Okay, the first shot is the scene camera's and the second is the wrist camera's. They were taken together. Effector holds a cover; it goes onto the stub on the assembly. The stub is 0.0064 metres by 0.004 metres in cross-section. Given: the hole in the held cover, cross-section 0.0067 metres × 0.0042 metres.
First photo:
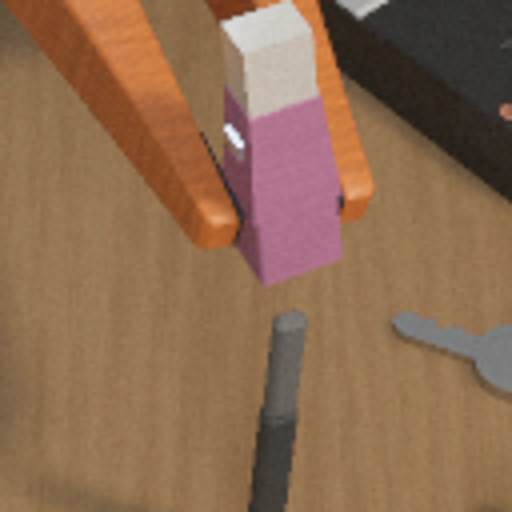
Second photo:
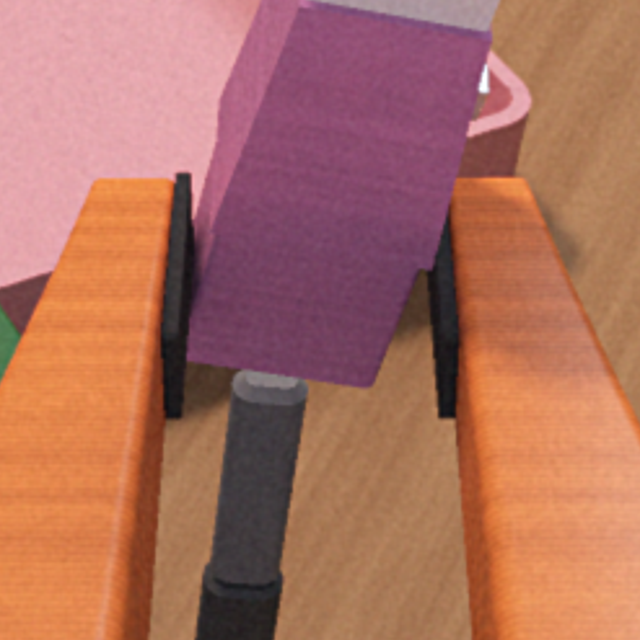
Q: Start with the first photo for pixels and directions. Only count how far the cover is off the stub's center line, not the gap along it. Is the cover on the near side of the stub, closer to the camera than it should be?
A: No
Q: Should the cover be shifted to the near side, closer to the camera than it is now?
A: Yes
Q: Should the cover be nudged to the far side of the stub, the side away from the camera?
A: No
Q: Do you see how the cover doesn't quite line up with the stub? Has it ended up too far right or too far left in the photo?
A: It's ended up too far left.
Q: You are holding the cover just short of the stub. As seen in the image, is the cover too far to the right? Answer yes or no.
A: No
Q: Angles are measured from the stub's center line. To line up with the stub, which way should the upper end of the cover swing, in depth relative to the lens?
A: Toward the lens
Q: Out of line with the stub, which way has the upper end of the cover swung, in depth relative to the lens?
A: Away from the lens
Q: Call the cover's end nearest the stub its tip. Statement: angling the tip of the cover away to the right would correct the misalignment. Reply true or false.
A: false
